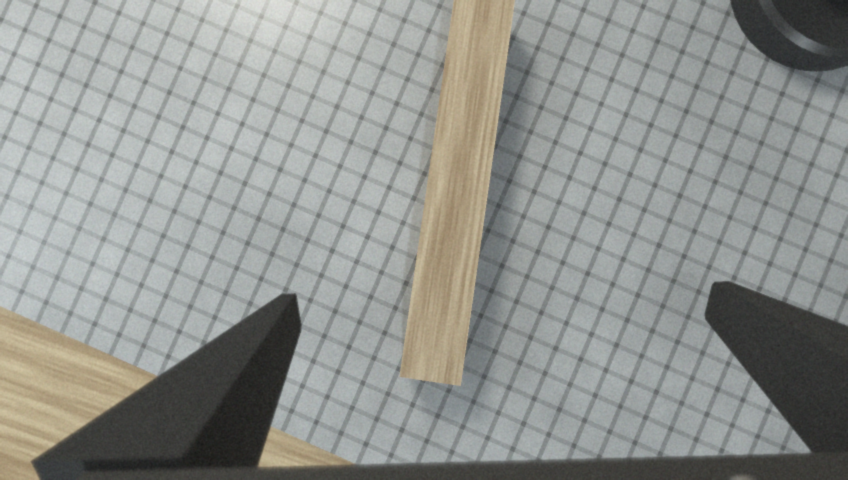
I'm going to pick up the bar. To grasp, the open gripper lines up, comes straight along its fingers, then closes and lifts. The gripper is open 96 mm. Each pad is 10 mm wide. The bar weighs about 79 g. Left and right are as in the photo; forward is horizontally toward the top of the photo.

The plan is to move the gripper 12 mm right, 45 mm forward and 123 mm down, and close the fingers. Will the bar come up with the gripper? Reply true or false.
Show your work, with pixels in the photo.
Open fingertips: (391, 189) and (581, 183)
Their height above the table: 9 mm
Way in: clear.
The fingers overlap it by 19 mm from their tips.
Width at the pads: 29 mm
Once gripped, the pads press on it head-on.
Weight: about 79 g
Center of mass: (456, 189)
The pads can hold that.
Answer: true

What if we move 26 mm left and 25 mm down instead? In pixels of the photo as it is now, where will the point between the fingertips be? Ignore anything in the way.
(400, 294)

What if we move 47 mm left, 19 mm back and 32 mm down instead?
(330, 356)
